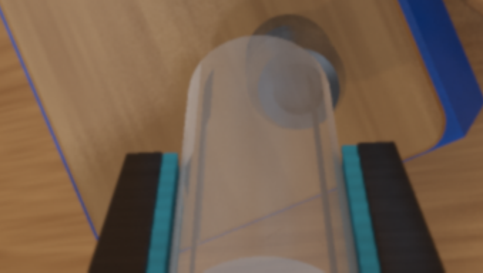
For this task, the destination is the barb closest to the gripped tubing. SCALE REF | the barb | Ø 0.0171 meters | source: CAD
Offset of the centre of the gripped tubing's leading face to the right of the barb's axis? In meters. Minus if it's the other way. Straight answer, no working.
-0.007
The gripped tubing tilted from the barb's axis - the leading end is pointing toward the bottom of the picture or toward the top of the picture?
up
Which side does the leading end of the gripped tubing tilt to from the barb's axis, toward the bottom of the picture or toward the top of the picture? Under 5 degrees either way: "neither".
up
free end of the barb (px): (298, 89)
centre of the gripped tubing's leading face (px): (259, 97)
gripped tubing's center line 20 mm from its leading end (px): (261, 174)
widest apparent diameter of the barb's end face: 82 px
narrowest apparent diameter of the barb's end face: 80 px
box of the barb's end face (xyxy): [257, 48, 339, 129]
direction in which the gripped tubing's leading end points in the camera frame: [0.04, -0.36, 0.93]
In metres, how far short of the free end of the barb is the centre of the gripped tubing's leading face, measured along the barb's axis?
Hard to tell from nearly end-on: about 0.003 to 0.020 m. A side view would help.
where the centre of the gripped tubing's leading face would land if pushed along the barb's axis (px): (258, 88)
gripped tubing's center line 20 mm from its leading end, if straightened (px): (262, 128)
